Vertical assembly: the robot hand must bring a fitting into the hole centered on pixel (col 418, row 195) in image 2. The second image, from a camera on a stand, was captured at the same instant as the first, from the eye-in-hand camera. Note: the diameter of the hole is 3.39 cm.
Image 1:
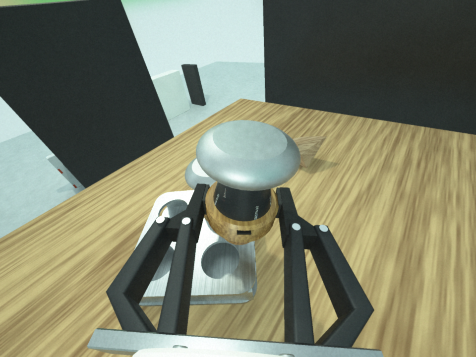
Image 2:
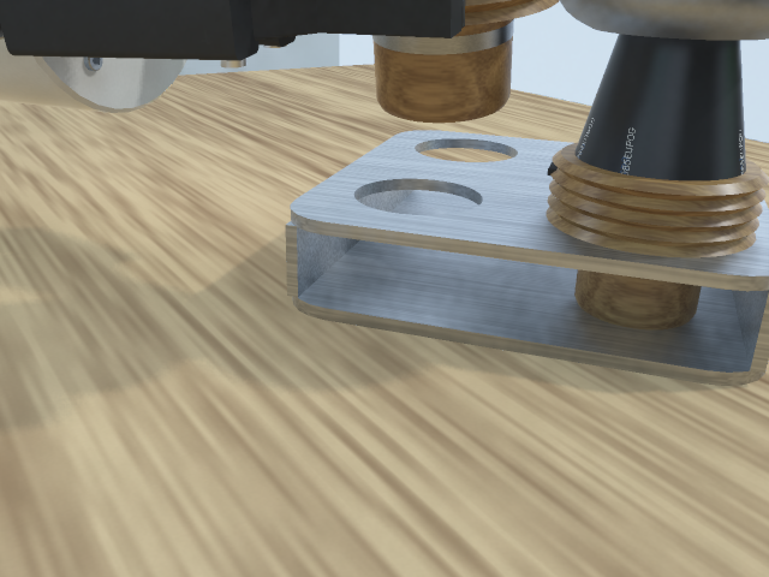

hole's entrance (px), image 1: (220, 258)
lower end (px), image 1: (238, 228)
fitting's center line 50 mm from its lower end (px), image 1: (244, 183)
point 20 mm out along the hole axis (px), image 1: (215, 246)
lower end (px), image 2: (442, 99)
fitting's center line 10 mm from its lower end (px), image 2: (442, 54)
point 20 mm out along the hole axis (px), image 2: (421, 119)
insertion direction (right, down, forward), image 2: [-0.03, 0.92, 0.39]
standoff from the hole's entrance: 28.5 mm
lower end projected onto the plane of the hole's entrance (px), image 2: (436, 221)
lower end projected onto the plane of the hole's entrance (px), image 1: (242, 246)
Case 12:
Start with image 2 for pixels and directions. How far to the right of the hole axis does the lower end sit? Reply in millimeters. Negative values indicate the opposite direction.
+4.8
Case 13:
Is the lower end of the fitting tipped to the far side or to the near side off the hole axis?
far side
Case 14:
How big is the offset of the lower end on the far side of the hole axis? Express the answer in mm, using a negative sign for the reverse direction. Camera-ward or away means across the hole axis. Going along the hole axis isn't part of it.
-21.4
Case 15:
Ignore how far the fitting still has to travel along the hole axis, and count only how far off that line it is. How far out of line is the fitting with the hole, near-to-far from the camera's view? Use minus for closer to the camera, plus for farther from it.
-21.4 mm
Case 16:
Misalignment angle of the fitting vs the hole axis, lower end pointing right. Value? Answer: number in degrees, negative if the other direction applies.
+4
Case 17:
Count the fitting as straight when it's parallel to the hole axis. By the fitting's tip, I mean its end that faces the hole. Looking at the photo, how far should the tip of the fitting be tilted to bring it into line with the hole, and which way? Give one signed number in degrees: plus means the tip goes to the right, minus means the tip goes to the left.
-4°
